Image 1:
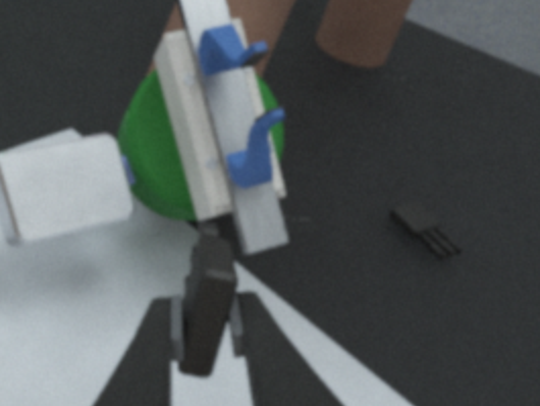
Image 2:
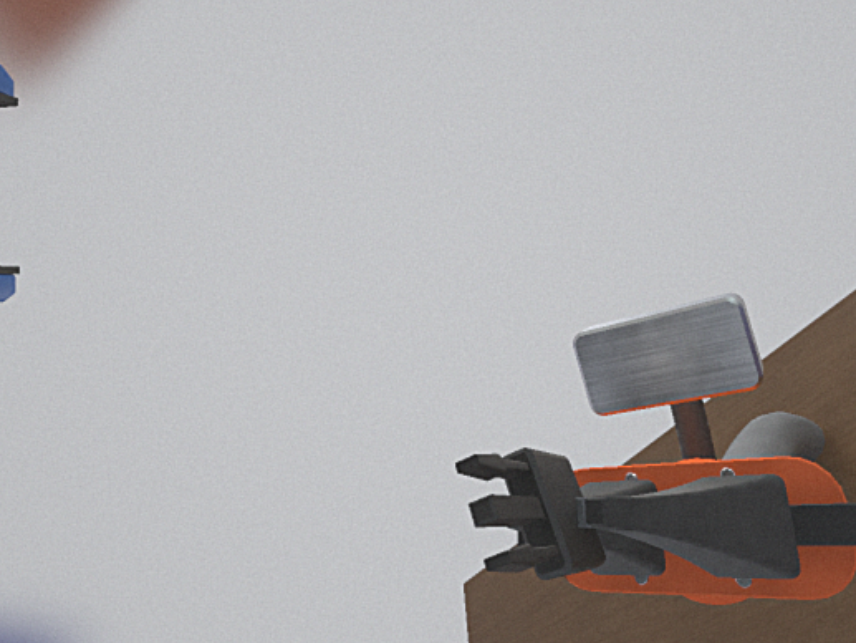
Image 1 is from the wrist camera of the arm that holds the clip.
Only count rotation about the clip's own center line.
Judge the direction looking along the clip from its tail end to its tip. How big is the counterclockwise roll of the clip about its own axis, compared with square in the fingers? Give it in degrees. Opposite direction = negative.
-18

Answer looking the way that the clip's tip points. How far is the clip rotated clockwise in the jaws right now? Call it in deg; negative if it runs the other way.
18

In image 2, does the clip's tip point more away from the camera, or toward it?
Toward
